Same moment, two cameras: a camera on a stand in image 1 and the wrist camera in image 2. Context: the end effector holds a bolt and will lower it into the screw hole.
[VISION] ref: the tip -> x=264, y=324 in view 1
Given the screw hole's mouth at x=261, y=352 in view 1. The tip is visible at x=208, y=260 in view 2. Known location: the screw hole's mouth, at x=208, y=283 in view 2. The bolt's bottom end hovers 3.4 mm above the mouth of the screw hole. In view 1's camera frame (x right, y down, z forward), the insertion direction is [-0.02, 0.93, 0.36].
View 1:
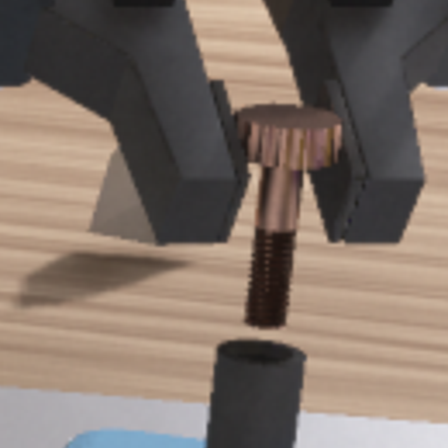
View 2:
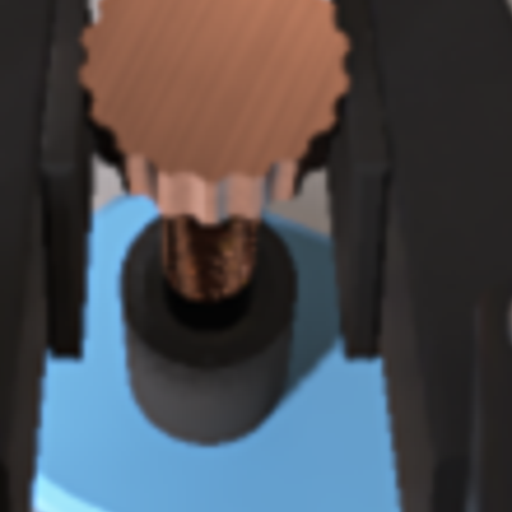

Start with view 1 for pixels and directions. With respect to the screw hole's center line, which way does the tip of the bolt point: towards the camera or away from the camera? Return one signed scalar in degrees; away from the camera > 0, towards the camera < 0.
0
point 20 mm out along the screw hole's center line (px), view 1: x=281, y=183
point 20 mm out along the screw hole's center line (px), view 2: x=209, y=133
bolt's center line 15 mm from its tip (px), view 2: x=211, y=146
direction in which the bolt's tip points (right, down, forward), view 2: [0.00, 0.46, 0.89]
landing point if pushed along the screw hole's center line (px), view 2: x=208, y=282
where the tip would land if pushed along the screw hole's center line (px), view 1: x=261, y=352
